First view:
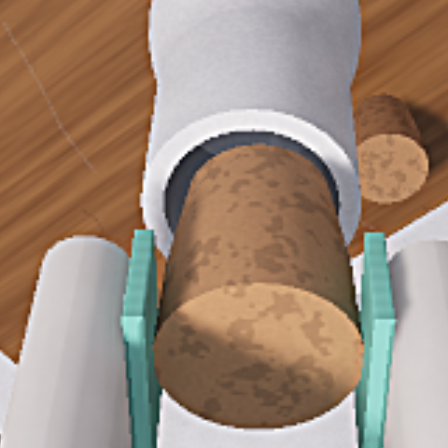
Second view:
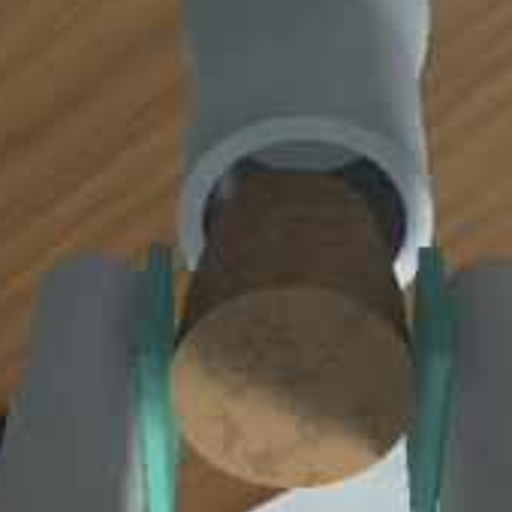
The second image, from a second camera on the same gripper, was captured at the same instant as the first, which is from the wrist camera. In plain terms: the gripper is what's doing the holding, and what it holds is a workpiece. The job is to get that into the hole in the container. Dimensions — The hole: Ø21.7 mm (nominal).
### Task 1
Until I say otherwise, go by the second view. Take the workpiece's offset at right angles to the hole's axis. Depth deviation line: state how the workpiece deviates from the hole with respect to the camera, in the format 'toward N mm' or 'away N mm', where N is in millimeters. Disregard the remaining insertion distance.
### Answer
away 1.2 mm
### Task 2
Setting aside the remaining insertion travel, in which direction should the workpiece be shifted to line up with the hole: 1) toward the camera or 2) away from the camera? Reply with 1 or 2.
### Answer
1
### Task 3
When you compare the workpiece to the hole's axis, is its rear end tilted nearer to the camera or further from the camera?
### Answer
nearer
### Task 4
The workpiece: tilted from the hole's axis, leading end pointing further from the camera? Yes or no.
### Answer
yes
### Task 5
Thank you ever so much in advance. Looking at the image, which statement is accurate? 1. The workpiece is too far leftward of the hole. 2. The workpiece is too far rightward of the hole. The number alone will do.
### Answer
1
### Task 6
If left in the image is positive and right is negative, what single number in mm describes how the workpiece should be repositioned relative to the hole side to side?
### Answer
-0.9 mm
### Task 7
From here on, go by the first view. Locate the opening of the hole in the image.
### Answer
(251, 205)
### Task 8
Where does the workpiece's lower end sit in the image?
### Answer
(259, 202)
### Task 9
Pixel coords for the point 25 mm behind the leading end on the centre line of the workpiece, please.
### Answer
(258, 350)
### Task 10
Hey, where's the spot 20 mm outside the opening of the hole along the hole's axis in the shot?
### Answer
(249, 307)
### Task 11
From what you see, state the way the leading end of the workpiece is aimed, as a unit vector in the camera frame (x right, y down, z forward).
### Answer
[0.01, -0.68, 0.73]
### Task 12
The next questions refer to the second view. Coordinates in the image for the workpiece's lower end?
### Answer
(295, 241)
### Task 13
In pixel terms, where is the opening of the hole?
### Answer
(304, 226)
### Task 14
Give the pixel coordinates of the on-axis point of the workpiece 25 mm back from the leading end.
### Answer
(292, 382)
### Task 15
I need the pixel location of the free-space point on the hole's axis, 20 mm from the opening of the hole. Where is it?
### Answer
(304, 349)
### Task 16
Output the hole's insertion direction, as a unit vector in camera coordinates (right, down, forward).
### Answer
[0.01, -0.63, 0.78]
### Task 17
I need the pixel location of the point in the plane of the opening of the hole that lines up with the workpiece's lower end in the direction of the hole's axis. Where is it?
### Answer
(295, 235)
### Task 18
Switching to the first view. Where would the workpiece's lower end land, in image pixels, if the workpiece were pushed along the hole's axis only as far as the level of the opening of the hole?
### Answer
(259, 197)
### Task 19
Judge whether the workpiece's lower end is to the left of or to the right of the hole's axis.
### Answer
right
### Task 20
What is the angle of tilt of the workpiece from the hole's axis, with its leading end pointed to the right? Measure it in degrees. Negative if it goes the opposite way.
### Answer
0
